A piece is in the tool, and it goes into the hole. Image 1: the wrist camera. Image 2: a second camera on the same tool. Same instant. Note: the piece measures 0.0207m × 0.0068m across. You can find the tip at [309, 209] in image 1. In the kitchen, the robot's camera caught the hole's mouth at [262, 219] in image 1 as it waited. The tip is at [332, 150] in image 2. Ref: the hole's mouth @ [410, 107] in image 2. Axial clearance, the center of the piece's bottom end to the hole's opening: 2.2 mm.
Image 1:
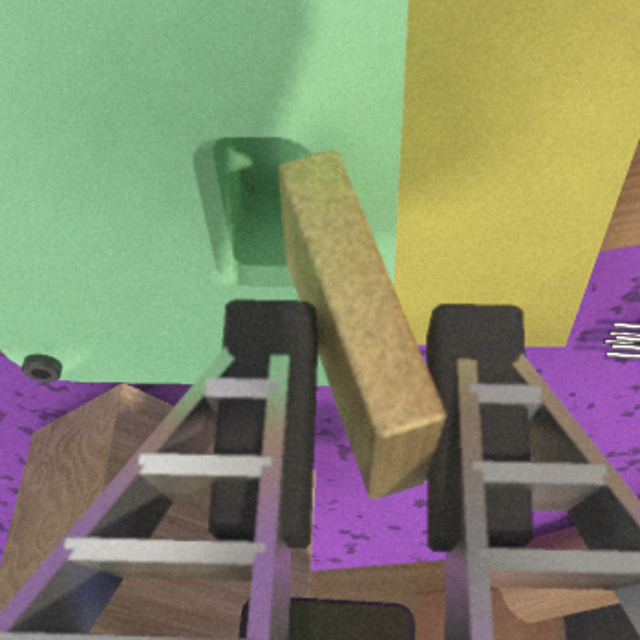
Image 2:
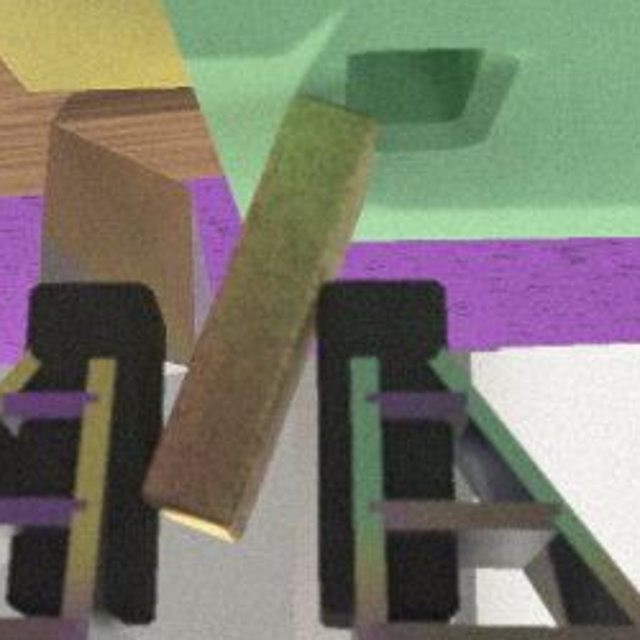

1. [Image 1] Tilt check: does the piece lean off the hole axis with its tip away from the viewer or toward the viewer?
Toward
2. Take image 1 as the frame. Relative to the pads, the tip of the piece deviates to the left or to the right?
Left
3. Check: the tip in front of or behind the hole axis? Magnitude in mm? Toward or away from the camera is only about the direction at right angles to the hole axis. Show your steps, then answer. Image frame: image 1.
Image 1: tip at [309, 209], hole at [262, 219]
Image 2: tip at [332, 150], hole at [410, 107]
Let g be the gap along the axis, d the offset away from image 1's camera, and s the offset to the right in image 1
s ≈ 5.5 mm
In image 1 it looks -1.8 mm out along the axis: 0.77 g + 0.64 d - 0.02 s = -1.8
In image 2 it looks 3.3 mm out along the axis: 0.96 g - 0.27 d - 0.05 s = 3.3
Solving: g = 2.2 mm, d = -5.3 mm
Final answer: 5.3 mm in front
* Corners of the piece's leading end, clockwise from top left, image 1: [280, 163], [334, 149], [334, 248], [288, 261]
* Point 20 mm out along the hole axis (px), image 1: [248, 359]
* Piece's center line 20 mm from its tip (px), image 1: [365, 357]
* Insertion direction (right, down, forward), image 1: [0.03, -0.84, 0.55]
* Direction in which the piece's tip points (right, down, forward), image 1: [-0.32, -0.85, 0.43]
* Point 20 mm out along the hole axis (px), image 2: [414, 360]
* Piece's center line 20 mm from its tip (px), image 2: [248, 375]
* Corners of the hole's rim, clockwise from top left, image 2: [348, 60], [494, 56], [460, 144], [345, 147]
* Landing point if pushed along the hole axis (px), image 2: [332, 125]
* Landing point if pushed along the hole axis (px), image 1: [310, 195]
